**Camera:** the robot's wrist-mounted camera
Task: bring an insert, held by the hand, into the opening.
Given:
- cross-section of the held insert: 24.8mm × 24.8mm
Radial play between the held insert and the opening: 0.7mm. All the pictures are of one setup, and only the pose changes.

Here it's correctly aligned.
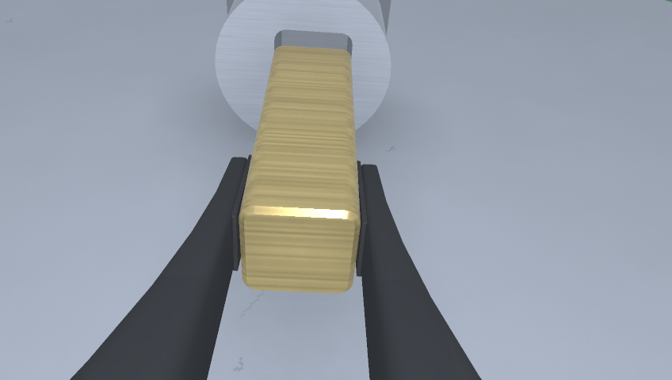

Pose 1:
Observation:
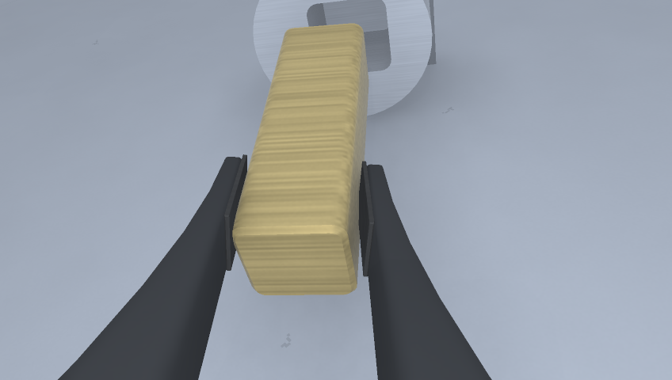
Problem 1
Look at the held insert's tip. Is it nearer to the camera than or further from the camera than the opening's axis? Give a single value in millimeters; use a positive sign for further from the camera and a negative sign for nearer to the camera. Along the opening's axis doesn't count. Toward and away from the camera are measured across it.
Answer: 2
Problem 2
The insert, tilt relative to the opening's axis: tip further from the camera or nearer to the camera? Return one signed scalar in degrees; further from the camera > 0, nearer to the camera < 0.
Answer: -5.5
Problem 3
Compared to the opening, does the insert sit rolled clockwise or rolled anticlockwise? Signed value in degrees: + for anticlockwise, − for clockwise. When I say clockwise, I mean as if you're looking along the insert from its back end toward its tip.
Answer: -2.0

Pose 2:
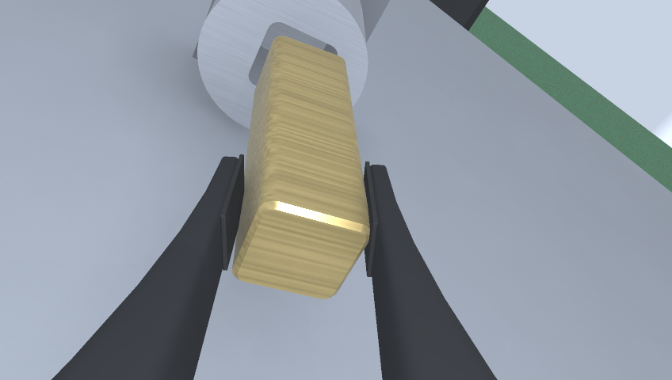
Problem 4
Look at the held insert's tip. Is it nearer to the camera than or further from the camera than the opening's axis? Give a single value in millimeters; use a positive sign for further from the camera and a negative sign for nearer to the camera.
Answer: -4
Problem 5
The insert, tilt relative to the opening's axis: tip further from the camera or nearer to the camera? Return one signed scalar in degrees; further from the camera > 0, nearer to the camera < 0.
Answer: -0.8
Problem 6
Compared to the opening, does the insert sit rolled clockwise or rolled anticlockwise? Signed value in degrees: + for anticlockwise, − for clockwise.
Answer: 3.8

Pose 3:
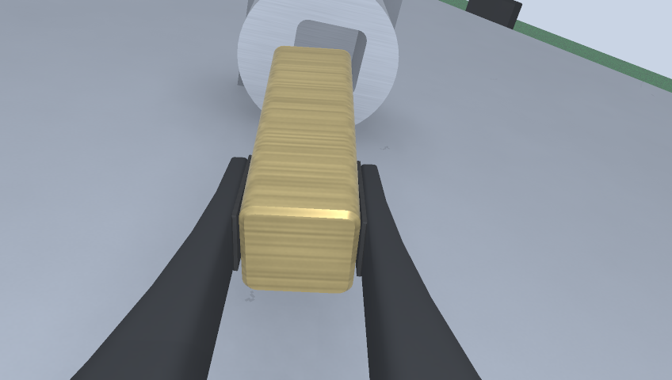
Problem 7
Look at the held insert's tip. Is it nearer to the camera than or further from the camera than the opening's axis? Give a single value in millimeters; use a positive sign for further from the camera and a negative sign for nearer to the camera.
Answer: -2
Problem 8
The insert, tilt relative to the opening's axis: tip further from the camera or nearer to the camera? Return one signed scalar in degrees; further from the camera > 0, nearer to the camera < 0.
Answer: -5.9
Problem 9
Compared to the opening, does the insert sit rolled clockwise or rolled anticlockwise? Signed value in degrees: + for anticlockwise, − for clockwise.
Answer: 8.3

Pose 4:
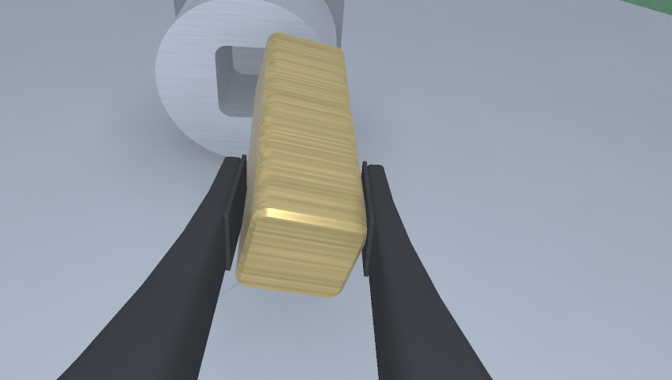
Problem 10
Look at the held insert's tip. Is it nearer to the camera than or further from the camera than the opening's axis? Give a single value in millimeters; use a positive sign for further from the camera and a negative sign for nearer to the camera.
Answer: -9
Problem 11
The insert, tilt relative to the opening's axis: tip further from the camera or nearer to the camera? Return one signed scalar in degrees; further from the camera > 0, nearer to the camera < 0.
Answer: -2.6
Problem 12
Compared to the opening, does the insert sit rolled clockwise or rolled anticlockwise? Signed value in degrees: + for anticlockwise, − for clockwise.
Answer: -13.0
